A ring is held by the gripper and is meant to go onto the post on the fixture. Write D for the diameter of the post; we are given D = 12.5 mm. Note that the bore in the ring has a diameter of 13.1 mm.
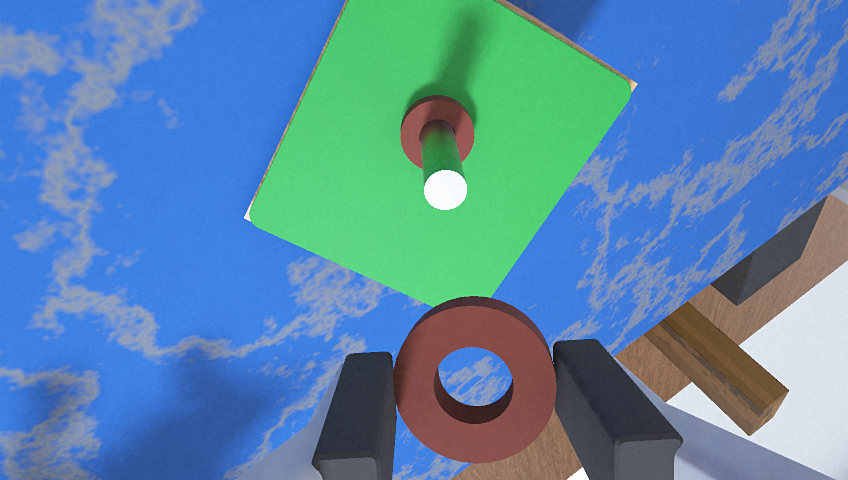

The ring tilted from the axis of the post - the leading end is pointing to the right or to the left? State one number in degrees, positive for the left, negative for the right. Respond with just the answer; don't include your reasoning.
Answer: -6
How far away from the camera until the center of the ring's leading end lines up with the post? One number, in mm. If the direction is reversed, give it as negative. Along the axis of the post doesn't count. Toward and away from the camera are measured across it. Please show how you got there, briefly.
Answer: Leading end at [475, 370], post at [445, 190]
Gap along the axis ≈ 81.9 mm
Pushed straight on, it lands at [447, 190]
Its miss has a component of 0.4 px further from the camera
Scale that way ≈ 3.17 px/mm
Offset = 0.4 / 3.17 = 0.1 mm
Answer: -0.1
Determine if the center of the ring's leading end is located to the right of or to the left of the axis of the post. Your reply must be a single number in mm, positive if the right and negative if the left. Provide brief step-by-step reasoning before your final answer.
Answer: Leading end at [475, 370], post at [445, 190]
Gap along the axis ≈ 81.9 mm
Pushed straight on, it lands at [447, 190]
Its miss has a component of 1.4 px to the right
Scale that way ≈ 3.44 px/mm
Offset = 1.4 / 3.44 = 0.4 mm
Answer: 0.4
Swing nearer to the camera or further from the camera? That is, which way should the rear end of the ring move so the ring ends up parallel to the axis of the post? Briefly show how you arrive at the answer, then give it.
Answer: If it were straight, the ring would be seen about 39° from end-on
It's seen about 19° from end-on
Its rear end leans 39 - 19 = 20° nearer to the camera, so its leading end points further from the camera
Answer: Further
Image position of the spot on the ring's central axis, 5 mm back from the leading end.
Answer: [474, 380]
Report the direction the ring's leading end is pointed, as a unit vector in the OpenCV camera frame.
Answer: [0.13, -0.13, 0.98]
